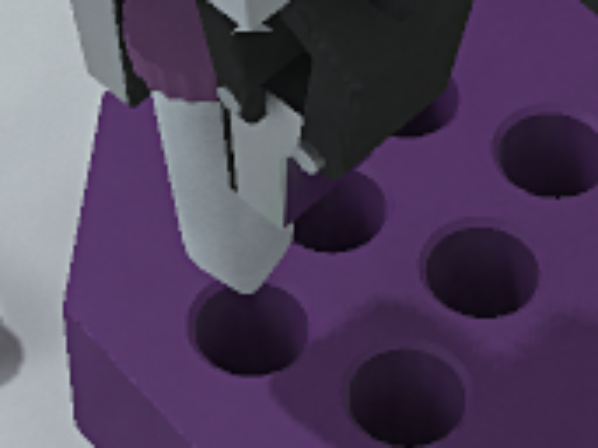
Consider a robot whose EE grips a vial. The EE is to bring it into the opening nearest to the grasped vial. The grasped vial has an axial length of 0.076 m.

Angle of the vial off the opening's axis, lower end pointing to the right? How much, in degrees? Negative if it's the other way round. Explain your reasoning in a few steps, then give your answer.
Lower end at (247, 282)
50 mm back along its center line: (216, 111)
If it were straight, that would be at (241, 84)
The difference has a component of 26.3 px to the left
At about 6.56 px/mm, that's 26.3 / 6.56 = 4.0 mm
Its tail end leans asin(4.0 / 50) = 5° that way, so its lower end points to the right
So: 5

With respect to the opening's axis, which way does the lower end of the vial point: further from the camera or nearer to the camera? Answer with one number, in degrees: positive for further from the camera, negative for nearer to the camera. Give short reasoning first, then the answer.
Lower end at (247, 282)
50 mm back along its center line: (216, 111)
If it were straight, that would be at (241, 84)
The difference has a component of 24.1 px nearer to the camera
At about 5.01 px/mm, that's 24.1 / 5.01 = 4.8 mm
Its tail end leans asin(4.8 / 50) = 6° that way, so its lower end points further from the camera
So: 6

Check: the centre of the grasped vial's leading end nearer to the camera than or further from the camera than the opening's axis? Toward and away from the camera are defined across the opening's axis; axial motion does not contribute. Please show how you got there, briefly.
Lower end at (247, 282), opening at (251, 324)
Gap along the axis ≈ 15.3 mm
Pushed straight in, it lands at (248, 336)
Its miss has a component of 12.6 px nearer to the camera
Scale that way ≈ 4.84 px/mm
Offset = 12.6 / 4.84 = 2.6 mm
So: Nearer
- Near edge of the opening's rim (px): (253, 371)
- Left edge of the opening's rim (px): (194, 325)
